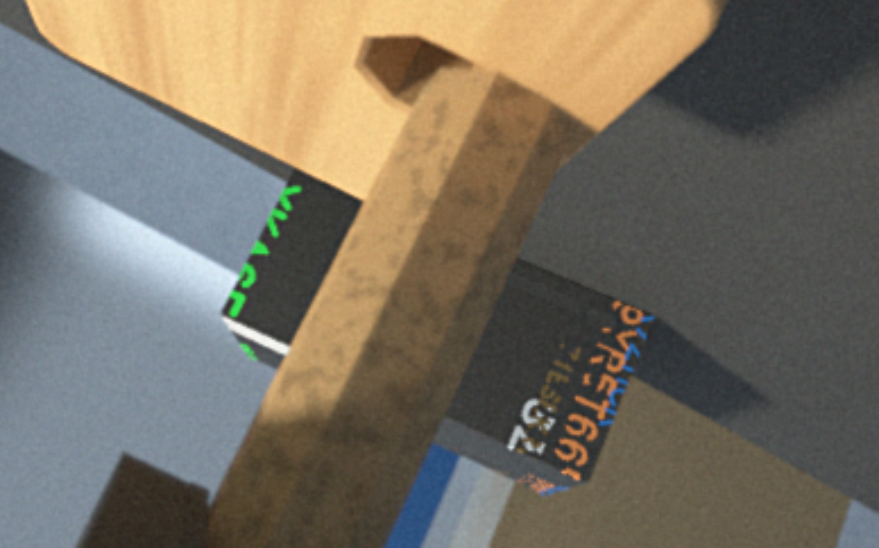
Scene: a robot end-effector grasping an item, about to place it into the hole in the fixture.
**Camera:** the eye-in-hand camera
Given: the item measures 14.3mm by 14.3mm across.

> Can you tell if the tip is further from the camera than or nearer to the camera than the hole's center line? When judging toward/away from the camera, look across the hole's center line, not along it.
Nearer
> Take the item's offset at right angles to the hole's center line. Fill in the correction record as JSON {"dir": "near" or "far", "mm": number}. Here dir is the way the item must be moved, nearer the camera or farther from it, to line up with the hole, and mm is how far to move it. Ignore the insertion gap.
{"dir": "far", "mm": 0.8}
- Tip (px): (493,115)
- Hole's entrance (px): (432,87)
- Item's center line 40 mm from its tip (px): (314,485)
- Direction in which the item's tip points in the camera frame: [0.45, -0.86, 0.25]
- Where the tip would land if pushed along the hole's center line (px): (495,112)
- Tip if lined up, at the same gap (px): (431,90)
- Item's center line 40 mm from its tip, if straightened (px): (320,489)
